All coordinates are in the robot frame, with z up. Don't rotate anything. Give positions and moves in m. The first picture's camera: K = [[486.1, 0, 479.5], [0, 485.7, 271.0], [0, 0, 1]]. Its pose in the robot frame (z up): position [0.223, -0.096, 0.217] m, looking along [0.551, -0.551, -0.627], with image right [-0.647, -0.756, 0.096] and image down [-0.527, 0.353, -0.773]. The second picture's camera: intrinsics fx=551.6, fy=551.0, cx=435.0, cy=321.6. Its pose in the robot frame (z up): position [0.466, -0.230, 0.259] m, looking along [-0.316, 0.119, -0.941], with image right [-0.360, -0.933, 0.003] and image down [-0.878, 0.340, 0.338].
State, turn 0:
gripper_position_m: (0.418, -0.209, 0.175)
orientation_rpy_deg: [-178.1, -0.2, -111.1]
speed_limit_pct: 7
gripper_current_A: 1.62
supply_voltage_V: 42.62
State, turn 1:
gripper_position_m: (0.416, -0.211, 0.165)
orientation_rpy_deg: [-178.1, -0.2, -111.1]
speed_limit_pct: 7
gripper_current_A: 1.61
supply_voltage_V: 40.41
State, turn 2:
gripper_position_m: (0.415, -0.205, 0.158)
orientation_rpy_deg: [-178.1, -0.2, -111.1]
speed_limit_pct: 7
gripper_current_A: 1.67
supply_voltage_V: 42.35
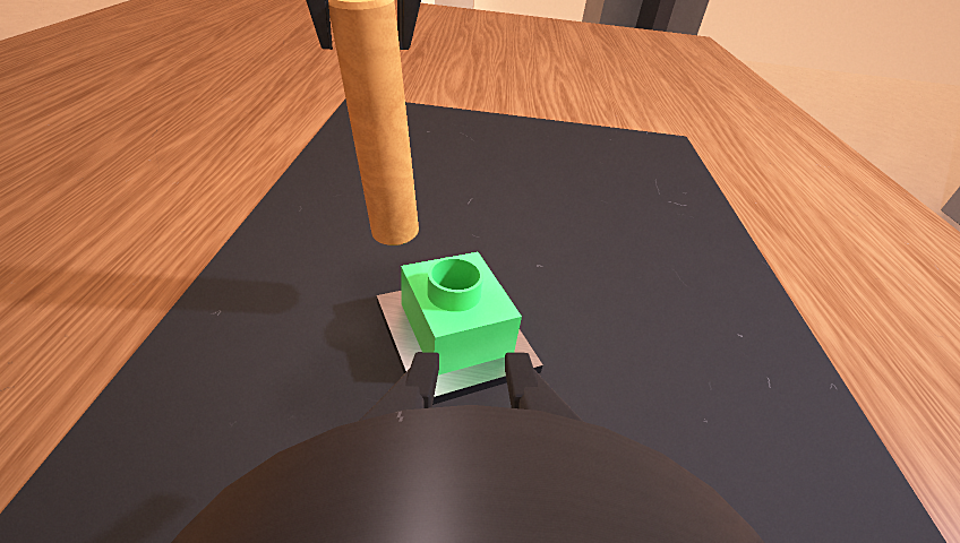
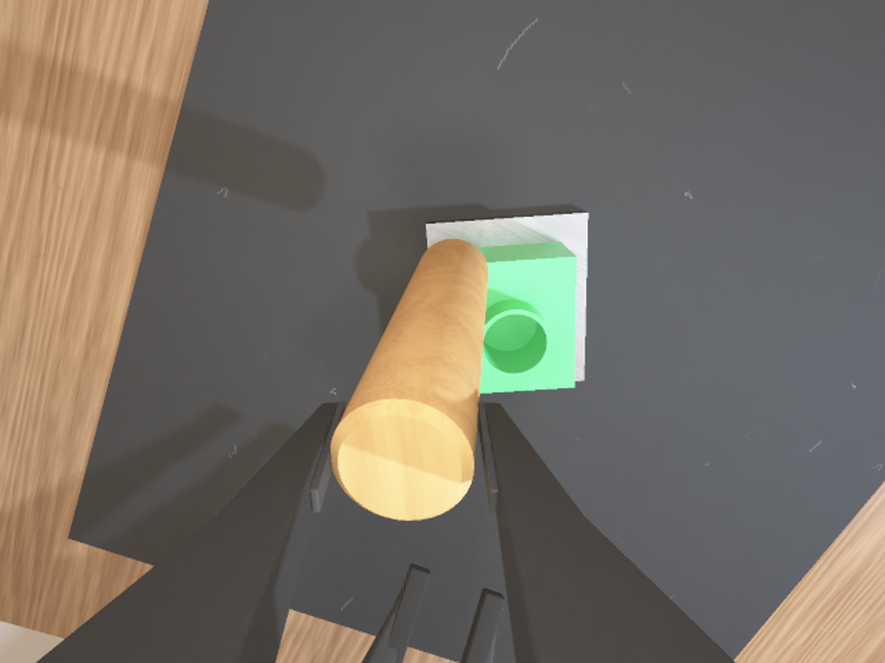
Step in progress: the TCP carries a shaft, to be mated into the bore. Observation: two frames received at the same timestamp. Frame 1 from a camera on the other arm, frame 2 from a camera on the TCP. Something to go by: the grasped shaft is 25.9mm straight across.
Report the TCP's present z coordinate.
0.158 m
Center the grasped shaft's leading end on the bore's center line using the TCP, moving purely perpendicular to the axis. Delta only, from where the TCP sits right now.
(-0.040, -0.012, 0.000)
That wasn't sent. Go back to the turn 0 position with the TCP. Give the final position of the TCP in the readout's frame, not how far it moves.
(0.418, -0.209, 0.175)
